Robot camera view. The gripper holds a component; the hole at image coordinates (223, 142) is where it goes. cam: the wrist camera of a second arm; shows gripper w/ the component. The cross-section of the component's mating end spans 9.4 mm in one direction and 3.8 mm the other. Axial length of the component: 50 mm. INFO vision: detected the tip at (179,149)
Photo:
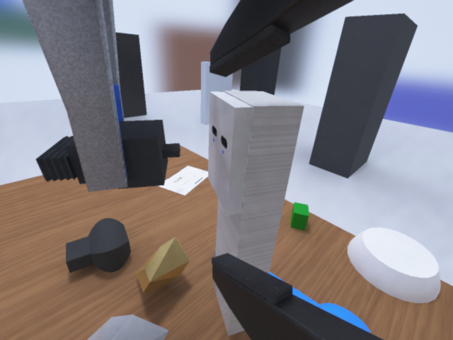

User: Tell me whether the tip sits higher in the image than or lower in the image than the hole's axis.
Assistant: Lower
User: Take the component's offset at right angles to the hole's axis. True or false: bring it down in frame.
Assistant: False
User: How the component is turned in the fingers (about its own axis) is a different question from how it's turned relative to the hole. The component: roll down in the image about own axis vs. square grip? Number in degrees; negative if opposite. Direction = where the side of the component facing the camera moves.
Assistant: +2
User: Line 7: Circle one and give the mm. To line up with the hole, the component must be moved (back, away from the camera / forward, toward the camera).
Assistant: Back, away from the camera, 7.2 mm
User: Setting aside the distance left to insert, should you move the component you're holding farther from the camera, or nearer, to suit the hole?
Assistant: Farther
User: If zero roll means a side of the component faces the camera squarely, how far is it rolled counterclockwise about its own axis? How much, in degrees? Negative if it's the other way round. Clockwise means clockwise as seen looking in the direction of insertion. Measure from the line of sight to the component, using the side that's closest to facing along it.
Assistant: -24
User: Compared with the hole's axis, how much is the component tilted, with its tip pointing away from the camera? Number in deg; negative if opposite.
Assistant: -10
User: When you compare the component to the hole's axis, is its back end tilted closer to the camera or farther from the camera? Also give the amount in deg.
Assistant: 10° farther
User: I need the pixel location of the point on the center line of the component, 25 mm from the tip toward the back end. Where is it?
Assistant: (120,153)
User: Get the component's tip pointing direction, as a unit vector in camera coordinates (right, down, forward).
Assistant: [0.99, -0.07, 0.15]
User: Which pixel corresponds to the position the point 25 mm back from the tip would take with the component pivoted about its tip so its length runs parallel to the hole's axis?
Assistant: (117,154)
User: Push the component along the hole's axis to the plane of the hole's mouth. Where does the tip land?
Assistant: (228,146)
